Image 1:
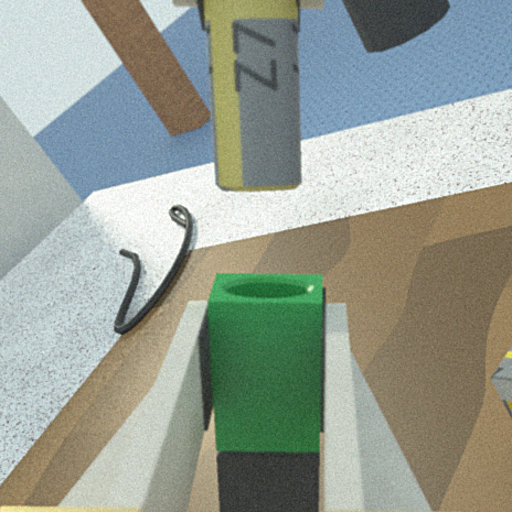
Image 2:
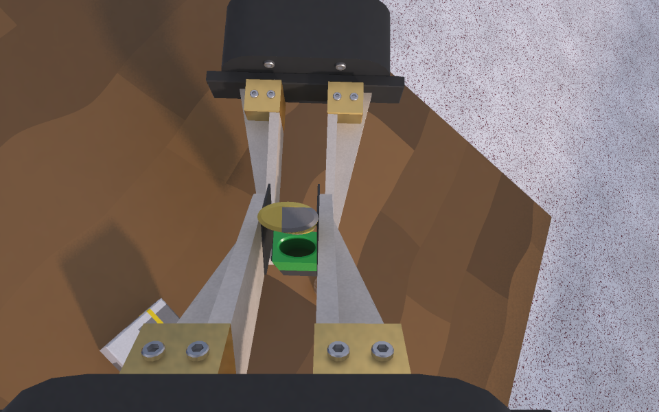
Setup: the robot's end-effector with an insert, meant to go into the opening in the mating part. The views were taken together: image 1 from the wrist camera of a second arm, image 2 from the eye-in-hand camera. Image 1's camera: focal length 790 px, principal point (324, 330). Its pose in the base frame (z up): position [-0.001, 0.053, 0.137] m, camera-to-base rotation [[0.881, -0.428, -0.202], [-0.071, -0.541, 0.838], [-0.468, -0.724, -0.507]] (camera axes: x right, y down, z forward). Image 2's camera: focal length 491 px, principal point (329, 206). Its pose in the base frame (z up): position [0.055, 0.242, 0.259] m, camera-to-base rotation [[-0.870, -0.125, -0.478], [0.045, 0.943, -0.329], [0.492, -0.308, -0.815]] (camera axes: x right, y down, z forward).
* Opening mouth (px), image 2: (297, 246)
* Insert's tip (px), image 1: (258, 189)
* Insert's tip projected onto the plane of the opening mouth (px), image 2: (299, 234)
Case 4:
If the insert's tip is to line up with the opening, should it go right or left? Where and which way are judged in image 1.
Right
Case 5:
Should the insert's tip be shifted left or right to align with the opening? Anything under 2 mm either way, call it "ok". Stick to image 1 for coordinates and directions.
ok
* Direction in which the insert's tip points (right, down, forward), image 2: [-0.04, 0.07, 1.00]
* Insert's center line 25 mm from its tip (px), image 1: (252, 39)
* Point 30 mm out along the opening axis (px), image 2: (292, 234)
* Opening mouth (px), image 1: (267, 287)
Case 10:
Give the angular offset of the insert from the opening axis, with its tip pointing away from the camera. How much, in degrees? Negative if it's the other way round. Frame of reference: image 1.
-10
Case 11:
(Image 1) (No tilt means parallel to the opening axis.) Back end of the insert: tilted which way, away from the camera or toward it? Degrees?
Away from the camera, 10°
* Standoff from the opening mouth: 21.3 mm
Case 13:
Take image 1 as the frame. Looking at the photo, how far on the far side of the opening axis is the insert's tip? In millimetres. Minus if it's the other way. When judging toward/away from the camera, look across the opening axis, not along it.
-5.5
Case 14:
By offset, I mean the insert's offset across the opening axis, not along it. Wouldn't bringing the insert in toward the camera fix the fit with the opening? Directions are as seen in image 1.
No
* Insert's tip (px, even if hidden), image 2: (296, 225)
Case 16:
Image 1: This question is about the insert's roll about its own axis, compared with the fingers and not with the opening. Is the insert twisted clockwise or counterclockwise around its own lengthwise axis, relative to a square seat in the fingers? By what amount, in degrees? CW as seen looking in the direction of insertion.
Clockwise, 1 degree
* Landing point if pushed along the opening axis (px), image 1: (261, 299)
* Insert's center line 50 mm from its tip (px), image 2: (291, 220)
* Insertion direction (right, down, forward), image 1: [-0.02, 0.89, 0.45]
